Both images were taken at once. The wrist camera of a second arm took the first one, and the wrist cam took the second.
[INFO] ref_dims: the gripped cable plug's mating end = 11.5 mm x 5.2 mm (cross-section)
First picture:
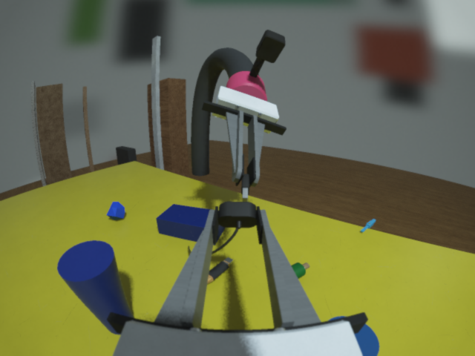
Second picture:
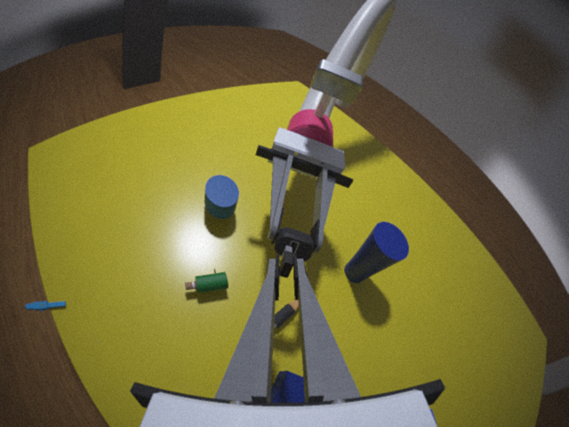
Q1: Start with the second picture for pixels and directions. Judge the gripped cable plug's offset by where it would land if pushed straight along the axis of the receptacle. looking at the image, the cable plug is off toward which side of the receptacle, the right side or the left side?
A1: the left side
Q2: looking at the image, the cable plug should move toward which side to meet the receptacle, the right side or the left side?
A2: the right side
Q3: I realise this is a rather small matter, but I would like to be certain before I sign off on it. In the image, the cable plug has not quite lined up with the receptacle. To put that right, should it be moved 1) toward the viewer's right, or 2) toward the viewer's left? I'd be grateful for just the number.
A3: 1
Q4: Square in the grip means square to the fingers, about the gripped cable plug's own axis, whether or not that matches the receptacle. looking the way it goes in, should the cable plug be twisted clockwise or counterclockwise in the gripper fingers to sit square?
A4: counterclockwise
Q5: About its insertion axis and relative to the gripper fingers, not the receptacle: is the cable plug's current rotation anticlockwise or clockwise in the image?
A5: clockwise
